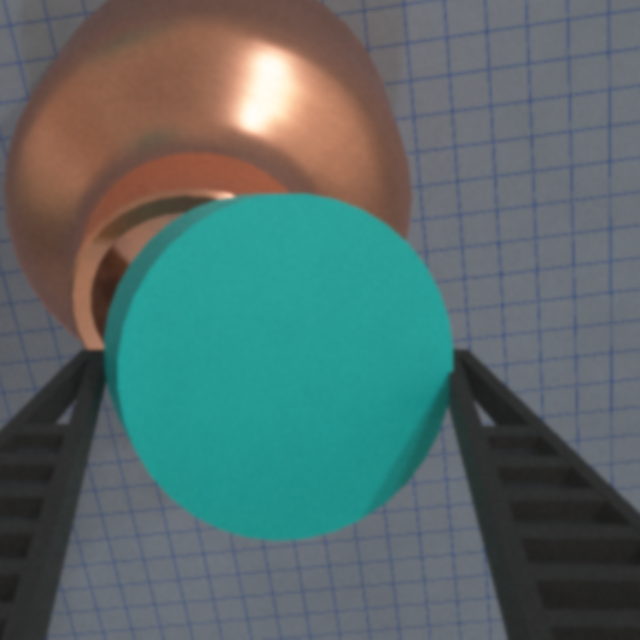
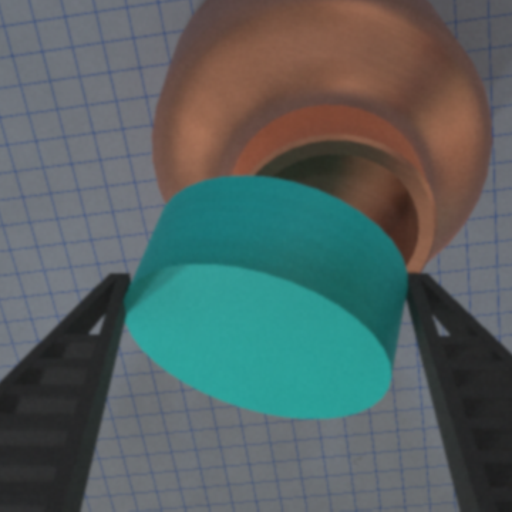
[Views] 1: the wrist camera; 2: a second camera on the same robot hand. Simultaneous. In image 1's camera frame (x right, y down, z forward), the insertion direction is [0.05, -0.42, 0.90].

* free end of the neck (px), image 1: (193, 306)
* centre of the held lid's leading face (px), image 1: (257, 347)
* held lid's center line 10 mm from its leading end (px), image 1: (274, 358)
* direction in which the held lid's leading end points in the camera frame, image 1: [-0.20, -0.02, 0.98]
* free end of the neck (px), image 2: (332, 232)
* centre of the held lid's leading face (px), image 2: (279, 261)
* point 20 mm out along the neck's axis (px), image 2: (340, 290)
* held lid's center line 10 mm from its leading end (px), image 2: (265, 307)
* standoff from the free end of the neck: 11 mm
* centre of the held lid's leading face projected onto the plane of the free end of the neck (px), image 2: (278, 230)
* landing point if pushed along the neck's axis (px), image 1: (258, 309)
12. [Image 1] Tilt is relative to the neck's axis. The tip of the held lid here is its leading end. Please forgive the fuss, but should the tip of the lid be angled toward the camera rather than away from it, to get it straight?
Yes
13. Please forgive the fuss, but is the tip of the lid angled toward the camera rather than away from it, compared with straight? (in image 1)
No
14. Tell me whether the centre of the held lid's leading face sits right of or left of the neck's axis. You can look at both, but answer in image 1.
right
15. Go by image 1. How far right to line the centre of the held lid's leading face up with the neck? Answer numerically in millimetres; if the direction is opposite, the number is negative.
-10
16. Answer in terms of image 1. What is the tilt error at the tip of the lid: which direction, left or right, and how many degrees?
Left, 13°
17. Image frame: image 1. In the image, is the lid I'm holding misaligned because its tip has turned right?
No
